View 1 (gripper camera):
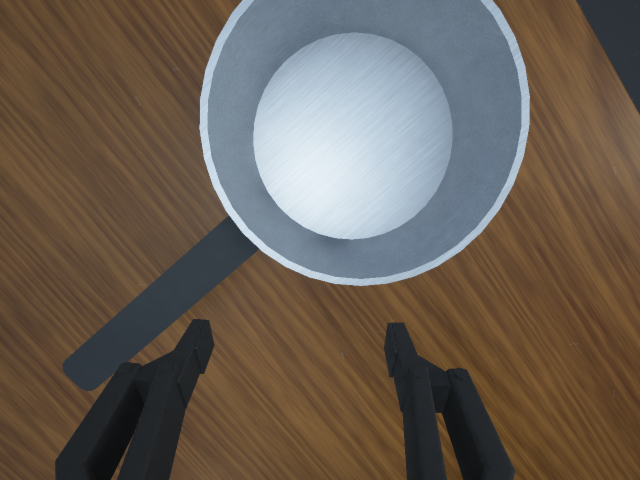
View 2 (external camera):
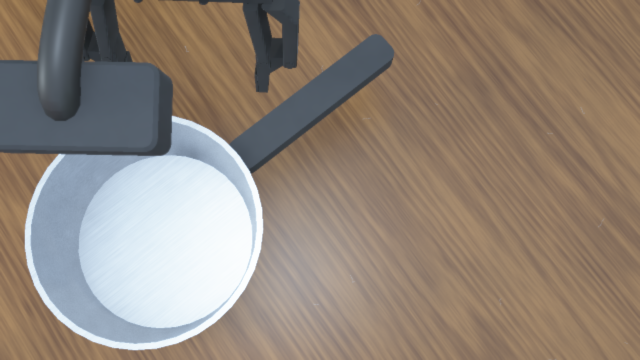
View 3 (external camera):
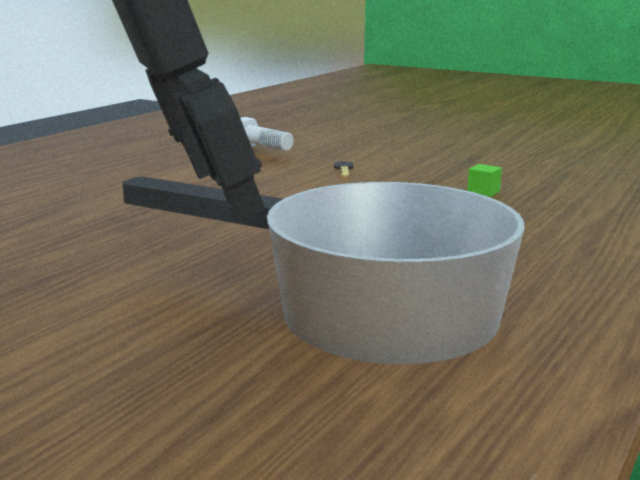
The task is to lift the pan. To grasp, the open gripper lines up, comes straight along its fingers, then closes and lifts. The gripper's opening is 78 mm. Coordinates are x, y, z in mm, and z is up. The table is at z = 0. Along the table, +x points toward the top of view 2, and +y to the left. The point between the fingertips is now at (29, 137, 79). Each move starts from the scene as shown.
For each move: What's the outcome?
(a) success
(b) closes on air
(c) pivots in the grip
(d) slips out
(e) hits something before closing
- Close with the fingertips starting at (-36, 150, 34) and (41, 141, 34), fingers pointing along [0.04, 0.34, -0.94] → c
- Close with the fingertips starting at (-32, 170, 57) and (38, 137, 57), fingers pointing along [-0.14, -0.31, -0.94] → c
